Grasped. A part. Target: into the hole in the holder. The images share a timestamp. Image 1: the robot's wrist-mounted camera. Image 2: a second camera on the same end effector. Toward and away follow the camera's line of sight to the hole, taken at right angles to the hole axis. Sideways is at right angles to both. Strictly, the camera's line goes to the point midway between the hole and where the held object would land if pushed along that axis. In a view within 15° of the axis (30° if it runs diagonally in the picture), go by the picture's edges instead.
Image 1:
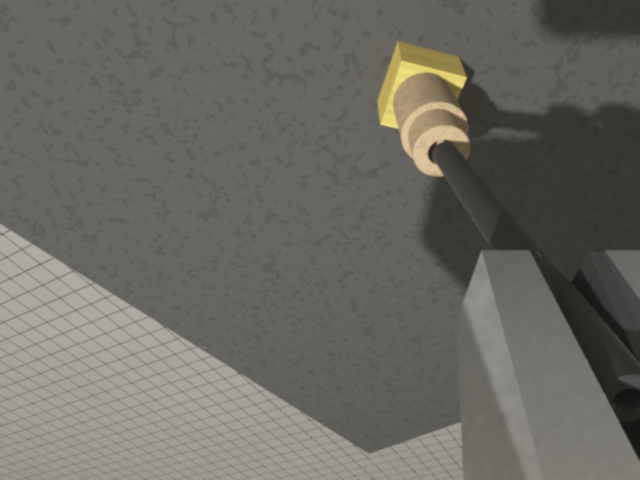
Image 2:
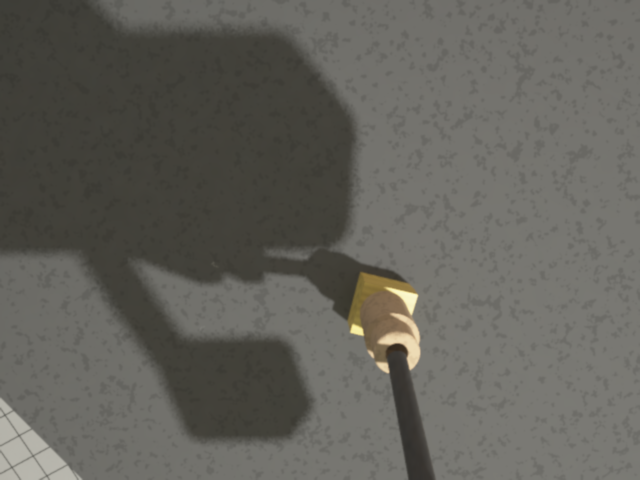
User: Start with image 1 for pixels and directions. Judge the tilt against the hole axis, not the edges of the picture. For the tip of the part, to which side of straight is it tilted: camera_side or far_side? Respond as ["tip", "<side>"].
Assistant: ["tip", "far_side"]

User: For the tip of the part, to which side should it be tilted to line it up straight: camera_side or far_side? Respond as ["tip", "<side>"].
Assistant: ["tip", "camera_side"]

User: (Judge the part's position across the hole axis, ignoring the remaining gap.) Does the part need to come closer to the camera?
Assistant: No.

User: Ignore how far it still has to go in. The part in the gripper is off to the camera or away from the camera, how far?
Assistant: To the camera, 0.7 mm.

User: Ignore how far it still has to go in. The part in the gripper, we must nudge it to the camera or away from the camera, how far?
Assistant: Away from the camera, 0.7 mm.

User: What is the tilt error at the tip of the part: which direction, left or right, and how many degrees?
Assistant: Left, 5°

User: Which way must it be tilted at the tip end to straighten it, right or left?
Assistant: right

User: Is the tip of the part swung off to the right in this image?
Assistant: No.

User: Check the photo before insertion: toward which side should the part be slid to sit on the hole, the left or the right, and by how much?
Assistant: The left, 0.7 mm
